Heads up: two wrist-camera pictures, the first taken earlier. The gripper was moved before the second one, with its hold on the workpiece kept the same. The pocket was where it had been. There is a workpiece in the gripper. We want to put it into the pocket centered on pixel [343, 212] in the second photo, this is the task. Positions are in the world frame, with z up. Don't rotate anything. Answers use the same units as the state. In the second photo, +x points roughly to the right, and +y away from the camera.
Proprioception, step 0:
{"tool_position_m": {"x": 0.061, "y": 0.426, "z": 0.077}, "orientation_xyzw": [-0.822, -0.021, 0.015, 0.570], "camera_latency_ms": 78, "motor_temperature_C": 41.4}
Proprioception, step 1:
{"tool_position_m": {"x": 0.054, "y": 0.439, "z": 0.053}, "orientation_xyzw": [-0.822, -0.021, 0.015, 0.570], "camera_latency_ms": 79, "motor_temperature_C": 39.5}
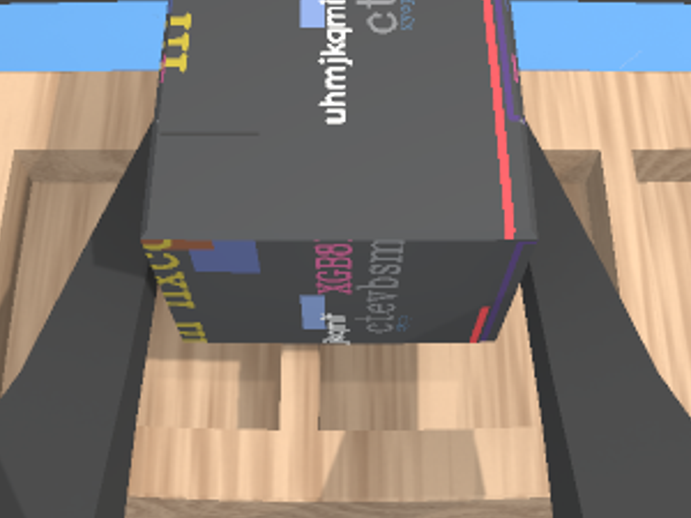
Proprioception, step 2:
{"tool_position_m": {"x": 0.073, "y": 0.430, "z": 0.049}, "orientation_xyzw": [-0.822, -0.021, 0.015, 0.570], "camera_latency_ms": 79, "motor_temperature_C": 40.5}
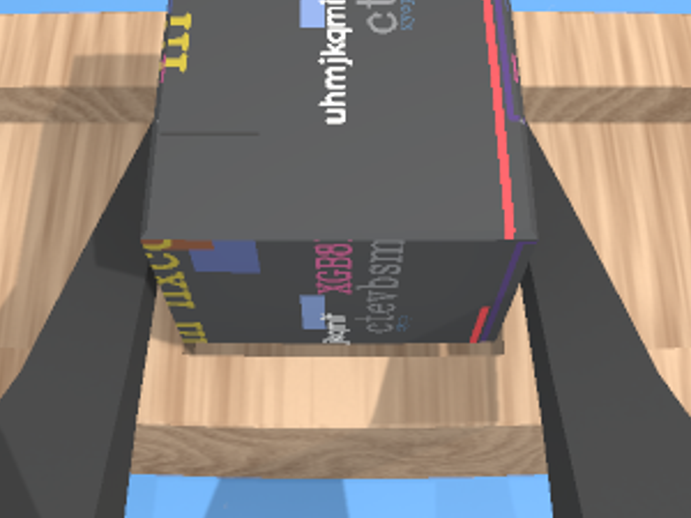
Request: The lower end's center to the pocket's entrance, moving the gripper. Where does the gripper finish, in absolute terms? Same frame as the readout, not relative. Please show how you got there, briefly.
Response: Now at {"x": 0.073, "y": 0.430, "z": 0.049}
Move by {"x": 0.001, "y": 0.000, "z": -0.002}
x: 0.073 + 0.001 = 0.074
y: 0.430 + 0.000 = 0.430
z: 0.049 - 0.002 = 0.047
So: {"x": 0.074, "y": 0.430, "z": 0.047}
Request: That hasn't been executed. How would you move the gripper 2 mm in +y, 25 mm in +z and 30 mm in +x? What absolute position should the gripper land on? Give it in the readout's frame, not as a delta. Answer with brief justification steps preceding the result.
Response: Now at {"x": 0.073, "y": 0.430, "z": 0.049}
Move by {"x": 0.030, "y": 0.002, "z": 0.025}
x: 0.073 + 0.030 = 0.103
y: 0.430 + 0.002 = 0.432
z: 0.049 + 0.025 = 0.074
So: {"x": 0.103, "y": 0.432, "z": 0.074}
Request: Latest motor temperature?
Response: 40.5 C
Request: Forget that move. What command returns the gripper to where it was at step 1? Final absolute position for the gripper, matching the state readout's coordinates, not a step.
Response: {"x": 0.054, "y": 0.439, "z": 0.053}
